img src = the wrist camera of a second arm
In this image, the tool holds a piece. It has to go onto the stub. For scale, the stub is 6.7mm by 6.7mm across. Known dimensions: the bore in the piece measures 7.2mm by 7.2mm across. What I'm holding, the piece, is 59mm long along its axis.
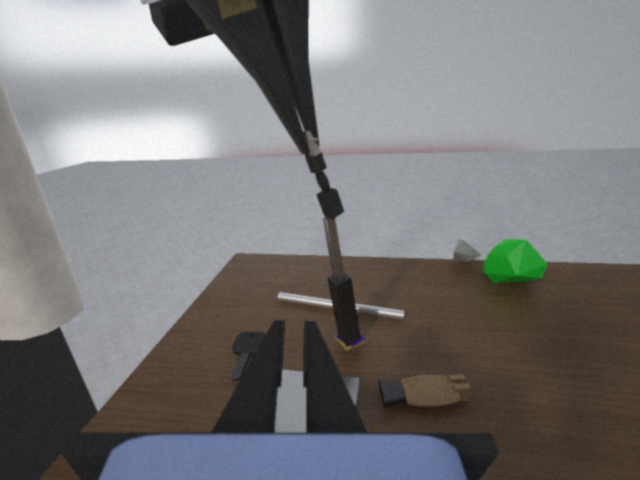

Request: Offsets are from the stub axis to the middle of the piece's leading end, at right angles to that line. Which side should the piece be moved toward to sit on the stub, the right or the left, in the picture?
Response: left

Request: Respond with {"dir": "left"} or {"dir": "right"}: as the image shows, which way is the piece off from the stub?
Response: {"dir": "right"}

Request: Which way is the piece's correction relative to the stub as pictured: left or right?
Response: Left

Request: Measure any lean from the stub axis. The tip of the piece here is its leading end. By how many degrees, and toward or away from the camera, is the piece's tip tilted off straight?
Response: 3 degrees, away from the camera.

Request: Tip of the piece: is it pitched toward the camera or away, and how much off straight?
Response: Away, 3°

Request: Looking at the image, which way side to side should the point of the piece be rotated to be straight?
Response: Left

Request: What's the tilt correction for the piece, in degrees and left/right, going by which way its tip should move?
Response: 9° left
